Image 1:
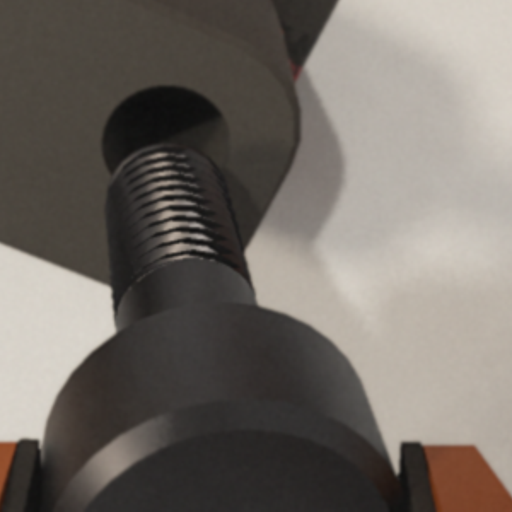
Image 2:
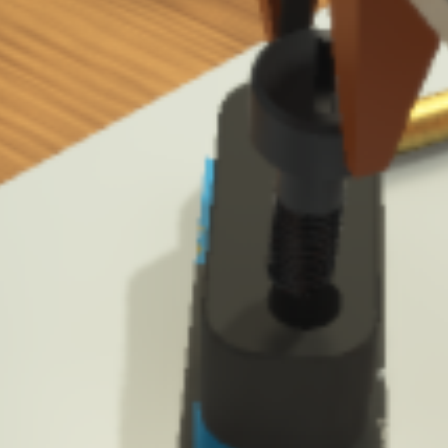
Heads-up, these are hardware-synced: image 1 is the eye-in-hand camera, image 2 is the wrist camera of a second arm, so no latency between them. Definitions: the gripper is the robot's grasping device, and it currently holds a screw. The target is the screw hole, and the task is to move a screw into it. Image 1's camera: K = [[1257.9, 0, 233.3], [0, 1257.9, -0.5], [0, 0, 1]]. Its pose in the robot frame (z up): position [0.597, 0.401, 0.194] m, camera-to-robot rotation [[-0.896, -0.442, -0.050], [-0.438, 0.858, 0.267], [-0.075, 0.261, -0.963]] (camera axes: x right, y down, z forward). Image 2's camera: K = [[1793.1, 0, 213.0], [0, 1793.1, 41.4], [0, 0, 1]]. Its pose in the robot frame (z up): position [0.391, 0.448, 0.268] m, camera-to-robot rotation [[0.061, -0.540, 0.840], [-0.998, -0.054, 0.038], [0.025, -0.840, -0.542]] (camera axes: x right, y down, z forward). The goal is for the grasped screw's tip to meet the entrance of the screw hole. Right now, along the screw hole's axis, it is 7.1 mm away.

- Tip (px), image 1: [166, 195]
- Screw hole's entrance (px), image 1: [166, 145]
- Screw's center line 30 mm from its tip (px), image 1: [207, 437]
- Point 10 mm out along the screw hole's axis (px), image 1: [165, 200]
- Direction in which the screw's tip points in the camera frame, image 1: [-0.13, -0.32, 0.94]
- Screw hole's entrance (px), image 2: [304, 300]
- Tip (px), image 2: [299, 270]
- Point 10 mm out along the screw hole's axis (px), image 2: [308, 254]
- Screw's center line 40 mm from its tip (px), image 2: [324, 77]
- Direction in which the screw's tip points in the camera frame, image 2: [-0.05, 0.71, 0.71]
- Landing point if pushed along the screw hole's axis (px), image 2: [297, 302]
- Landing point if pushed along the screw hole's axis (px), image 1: [166, 157]

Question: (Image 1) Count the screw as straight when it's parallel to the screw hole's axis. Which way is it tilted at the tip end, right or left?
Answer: left

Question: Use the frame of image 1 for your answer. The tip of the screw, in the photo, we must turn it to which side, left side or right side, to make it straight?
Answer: right

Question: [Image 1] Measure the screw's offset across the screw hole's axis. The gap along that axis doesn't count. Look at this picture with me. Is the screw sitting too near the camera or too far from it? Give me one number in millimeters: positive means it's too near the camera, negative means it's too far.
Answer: -1.1 mm

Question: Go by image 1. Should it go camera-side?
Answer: Yes.
